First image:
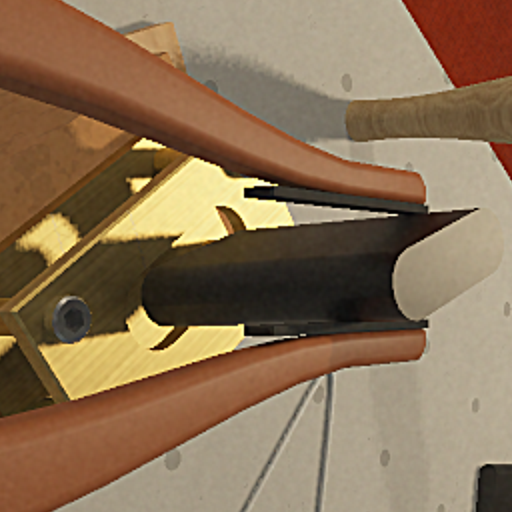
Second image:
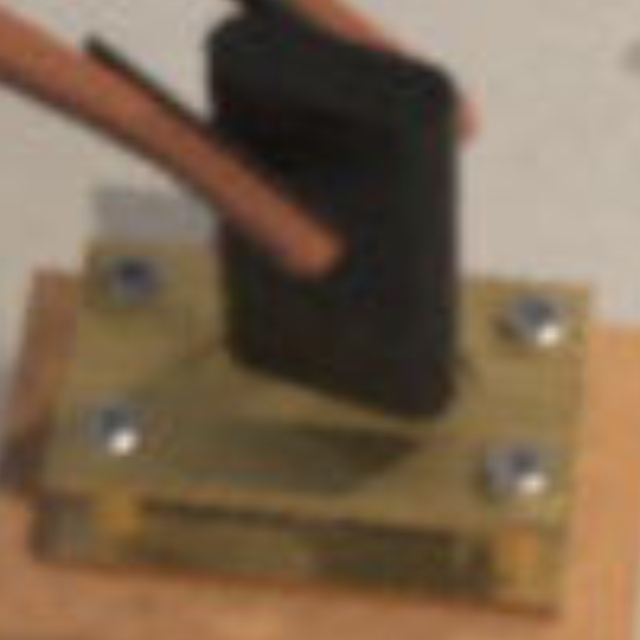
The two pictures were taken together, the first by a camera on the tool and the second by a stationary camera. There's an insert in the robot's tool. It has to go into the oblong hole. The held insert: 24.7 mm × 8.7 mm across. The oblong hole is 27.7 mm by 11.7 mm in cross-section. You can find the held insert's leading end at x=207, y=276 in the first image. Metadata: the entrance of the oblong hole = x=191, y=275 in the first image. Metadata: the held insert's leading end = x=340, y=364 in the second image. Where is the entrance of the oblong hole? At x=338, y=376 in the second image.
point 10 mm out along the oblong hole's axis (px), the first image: x=244, y=276
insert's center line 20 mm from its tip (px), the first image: x=310, y=270
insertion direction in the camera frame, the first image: [-0.87, -0.02, 0.49]
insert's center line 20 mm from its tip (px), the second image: x=336, y=233
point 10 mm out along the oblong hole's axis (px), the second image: x=338, y=319
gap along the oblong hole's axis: 2.6 mm
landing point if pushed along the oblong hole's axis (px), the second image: x=340, y=378
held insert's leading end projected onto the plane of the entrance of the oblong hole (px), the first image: x=193, y=276

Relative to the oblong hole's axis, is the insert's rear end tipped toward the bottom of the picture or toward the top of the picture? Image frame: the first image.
up

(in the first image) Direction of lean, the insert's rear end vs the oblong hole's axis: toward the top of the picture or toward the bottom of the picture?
up

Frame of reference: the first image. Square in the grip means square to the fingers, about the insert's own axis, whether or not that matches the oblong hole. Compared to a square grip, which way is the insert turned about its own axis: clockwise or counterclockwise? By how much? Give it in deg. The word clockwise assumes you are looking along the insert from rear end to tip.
20.1° counterclockwise

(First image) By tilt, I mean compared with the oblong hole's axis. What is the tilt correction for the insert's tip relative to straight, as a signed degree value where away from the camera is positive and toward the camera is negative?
-4.3°

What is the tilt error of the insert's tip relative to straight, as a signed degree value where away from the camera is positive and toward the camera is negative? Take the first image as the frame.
+4.3°

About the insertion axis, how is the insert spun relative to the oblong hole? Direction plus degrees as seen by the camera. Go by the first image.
CW 16.0°

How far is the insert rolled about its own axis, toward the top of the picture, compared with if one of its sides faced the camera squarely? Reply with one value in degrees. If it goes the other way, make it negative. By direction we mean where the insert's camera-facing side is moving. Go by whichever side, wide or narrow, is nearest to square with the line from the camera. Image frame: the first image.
-16.9

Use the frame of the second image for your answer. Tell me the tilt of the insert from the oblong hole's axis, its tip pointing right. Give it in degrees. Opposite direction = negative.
1.1
